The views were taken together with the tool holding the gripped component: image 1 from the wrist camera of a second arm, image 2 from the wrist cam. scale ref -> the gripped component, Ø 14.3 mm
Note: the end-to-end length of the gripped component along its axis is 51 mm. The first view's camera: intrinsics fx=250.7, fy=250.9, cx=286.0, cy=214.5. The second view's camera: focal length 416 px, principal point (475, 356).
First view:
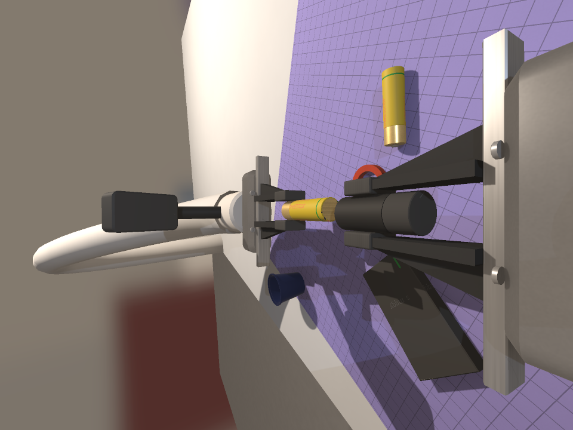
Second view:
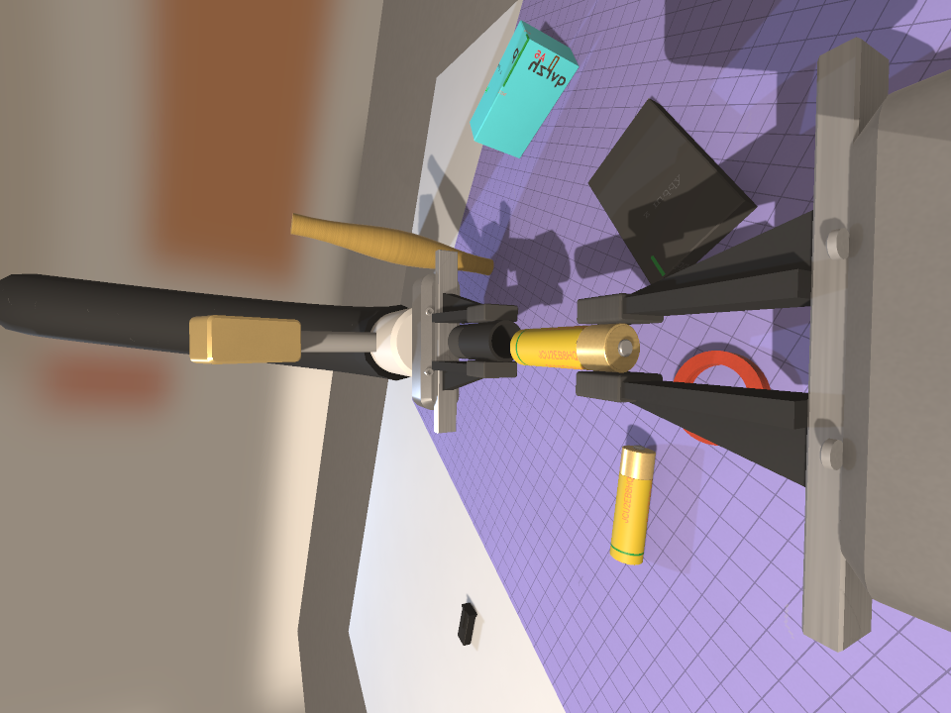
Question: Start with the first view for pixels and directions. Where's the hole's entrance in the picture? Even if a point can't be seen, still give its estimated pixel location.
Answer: (347, 213)
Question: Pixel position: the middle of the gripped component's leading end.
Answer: (331, 209)
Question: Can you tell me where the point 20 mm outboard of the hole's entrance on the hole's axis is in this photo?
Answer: (324, 213)
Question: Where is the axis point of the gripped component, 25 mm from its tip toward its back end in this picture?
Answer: (307, 210)
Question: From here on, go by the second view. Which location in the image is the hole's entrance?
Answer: (506, 341)
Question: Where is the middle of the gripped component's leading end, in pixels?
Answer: (524, 347)
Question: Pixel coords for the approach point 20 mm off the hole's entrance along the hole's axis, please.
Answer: (534, 340)
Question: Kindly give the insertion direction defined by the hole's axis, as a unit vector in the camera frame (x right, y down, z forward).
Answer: [-0.46, -0.02, 0.89]
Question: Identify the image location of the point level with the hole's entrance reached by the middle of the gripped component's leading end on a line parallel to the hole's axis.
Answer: (506, 347)
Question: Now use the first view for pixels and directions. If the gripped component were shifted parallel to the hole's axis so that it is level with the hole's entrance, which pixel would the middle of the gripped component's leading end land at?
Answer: (347, 208)
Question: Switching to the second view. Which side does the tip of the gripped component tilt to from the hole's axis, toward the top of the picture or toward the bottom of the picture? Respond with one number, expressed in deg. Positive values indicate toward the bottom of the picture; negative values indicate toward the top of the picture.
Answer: 0
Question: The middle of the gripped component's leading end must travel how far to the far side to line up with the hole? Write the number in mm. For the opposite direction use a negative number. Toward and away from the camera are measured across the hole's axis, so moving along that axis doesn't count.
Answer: 0.1
